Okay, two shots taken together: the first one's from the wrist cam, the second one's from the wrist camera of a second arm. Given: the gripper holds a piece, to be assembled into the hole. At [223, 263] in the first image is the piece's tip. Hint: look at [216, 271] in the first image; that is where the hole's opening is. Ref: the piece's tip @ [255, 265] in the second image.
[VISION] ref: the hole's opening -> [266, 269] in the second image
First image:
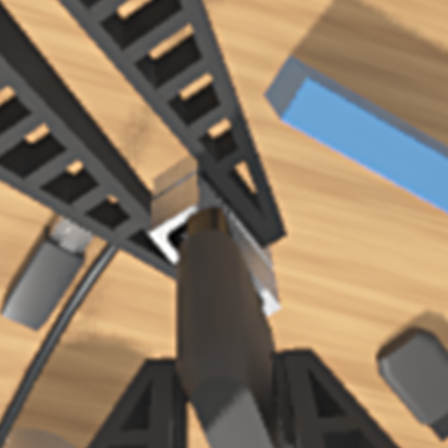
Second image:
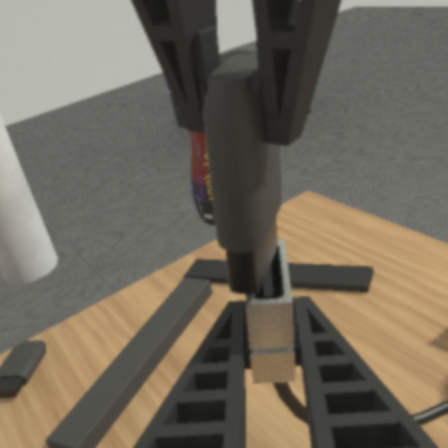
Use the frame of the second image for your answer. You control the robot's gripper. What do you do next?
Twist the piece 16° anticlockwise, as seen from its tail end. Shift the piece 2.5 mm to the right and 1.8 mm away from the viewer. Then guide it straight in.
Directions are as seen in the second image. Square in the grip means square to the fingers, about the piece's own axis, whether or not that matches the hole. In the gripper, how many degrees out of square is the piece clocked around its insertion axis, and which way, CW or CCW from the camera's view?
16° CCW
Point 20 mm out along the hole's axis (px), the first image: [220, 337]
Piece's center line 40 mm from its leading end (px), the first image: [234, 414]
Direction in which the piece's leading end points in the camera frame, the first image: [-0.01, -0.39, 0.92]
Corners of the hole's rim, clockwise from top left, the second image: [250, 244], [279, 242], [285, 298], [252, 300]
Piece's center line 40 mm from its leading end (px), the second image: [241, 89]
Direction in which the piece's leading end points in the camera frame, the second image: [0.06, 0.89, 0.46]
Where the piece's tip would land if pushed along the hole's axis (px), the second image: [255, 274]
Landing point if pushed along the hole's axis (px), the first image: [222, 255]
